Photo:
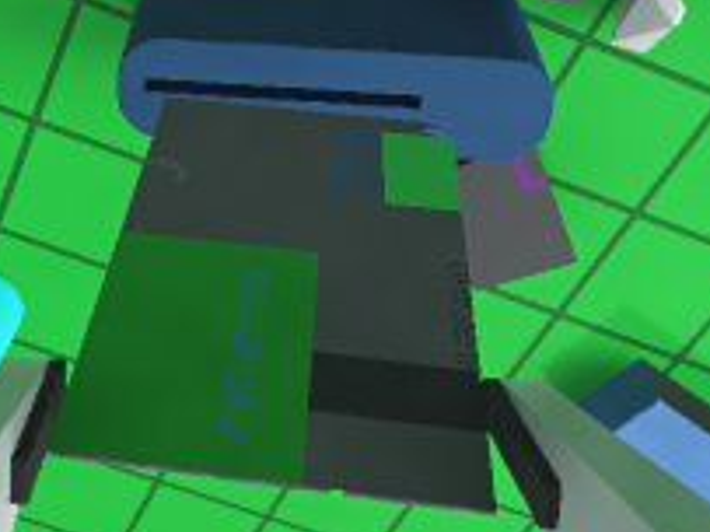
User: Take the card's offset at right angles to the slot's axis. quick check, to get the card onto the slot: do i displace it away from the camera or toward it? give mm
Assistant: away from the camera, 3.7 mm
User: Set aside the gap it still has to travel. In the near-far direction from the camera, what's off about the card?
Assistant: It's too near the camera.
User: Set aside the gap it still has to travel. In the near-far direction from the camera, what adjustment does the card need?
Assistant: Move it farther from the camera.
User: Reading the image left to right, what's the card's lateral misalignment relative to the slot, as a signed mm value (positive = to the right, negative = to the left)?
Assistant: +5.0 mm
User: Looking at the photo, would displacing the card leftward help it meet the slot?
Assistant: Yes
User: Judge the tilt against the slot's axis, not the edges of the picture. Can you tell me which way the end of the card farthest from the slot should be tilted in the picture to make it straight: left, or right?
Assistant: Right
